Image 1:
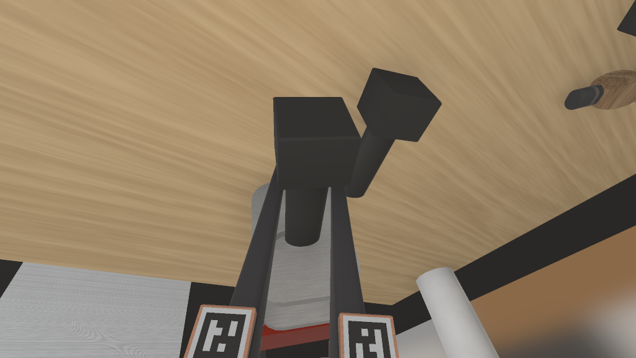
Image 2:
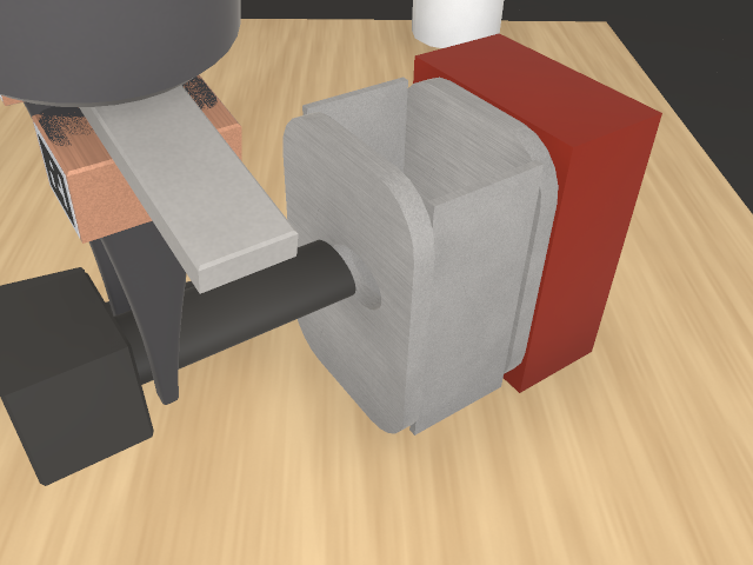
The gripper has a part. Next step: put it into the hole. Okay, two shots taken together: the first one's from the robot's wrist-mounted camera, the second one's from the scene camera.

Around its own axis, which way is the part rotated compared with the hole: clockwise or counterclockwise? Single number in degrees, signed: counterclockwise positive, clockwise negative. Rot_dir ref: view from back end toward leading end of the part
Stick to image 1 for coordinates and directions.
0

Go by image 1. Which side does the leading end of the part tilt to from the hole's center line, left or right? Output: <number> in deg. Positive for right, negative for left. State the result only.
0

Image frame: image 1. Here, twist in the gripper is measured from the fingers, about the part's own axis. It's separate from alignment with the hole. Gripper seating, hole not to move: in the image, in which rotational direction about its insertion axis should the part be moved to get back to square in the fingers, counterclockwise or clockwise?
Clockwise

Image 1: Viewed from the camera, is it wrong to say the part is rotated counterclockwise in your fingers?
No

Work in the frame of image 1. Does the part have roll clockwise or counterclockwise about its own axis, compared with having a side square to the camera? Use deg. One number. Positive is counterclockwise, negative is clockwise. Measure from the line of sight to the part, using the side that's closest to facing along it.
12
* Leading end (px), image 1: (302, 237)
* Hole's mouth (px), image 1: (292, 240)
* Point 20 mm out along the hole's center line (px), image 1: (292, 224)
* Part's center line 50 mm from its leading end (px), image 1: (306, 191)
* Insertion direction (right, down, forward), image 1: [-0.09, 0.71, 0.70]
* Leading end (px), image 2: (334, 267)
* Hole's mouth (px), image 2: (355, 276)
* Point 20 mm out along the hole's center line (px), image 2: (302, 299)
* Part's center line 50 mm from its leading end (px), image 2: (191, 324)
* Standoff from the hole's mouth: 4 mm
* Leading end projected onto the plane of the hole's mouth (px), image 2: (343, 263)
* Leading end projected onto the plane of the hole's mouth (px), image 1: (302, 239)
